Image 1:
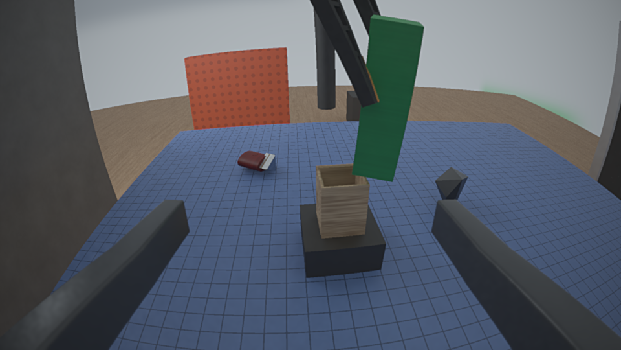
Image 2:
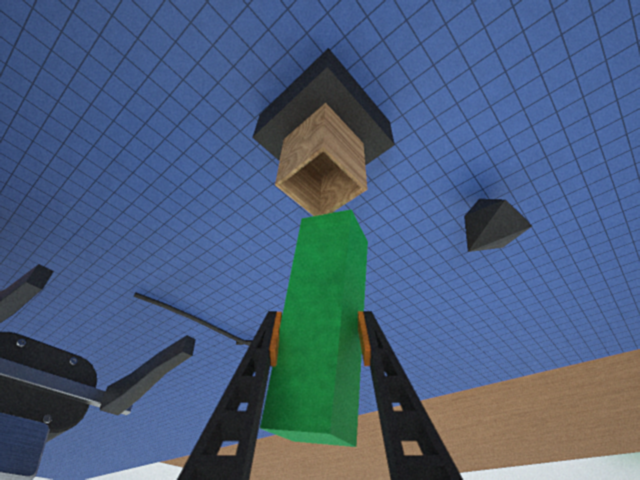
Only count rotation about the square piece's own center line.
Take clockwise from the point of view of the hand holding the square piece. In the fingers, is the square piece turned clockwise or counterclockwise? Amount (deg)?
Counterclockwise, 23 degrees
